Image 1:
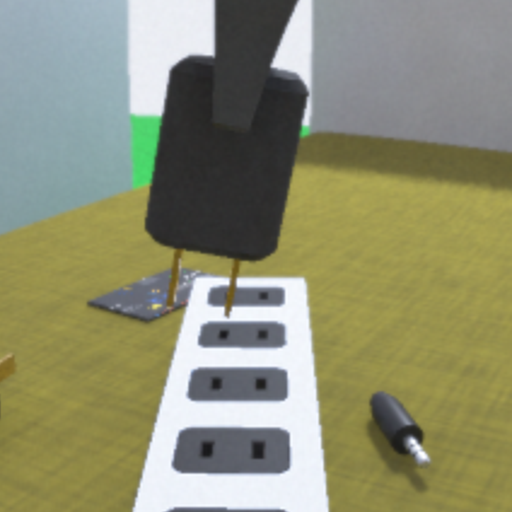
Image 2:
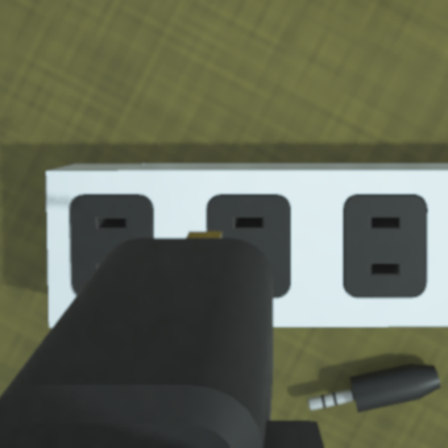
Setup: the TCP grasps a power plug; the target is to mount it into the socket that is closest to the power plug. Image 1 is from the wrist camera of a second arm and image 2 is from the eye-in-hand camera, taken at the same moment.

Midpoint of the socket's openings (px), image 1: (232, 449)
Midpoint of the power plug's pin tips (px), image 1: (198, 308)
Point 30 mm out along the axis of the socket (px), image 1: (230, 336)
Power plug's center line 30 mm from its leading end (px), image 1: (222, 177)
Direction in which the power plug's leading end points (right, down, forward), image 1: [-0.20, 0.90, 0.38]
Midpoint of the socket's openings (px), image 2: (248, 246)
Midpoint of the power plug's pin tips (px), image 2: (206, 264)
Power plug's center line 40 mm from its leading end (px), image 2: (155, 418)
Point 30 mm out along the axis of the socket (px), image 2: (238, 282)
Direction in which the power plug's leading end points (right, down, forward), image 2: [0.00, -0.22, 0.98]
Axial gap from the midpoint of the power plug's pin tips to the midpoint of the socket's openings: 39.0 mm
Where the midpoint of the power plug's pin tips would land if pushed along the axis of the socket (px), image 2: (228, 222)
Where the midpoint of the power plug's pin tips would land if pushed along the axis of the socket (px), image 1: (204, 460)

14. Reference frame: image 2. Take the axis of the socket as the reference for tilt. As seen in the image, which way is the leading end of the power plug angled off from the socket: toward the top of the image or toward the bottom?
top

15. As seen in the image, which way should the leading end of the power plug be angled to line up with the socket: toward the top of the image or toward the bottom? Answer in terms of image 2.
bottom

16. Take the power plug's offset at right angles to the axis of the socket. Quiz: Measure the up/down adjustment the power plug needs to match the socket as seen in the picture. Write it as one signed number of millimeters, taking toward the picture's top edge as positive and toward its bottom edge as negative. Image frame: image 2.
-6.5 mm

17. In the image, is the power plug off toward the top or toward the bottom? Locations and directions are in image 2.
Top

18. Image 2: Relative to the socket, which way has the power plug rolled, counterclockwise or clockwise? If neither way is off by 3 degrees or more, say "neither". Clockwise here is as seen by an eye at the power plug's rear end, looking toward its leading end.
neither

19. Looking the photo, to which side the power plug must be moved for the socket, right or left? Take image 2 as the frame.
Right

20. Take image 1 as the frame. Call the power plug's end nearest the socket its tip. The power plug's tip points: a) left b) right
a
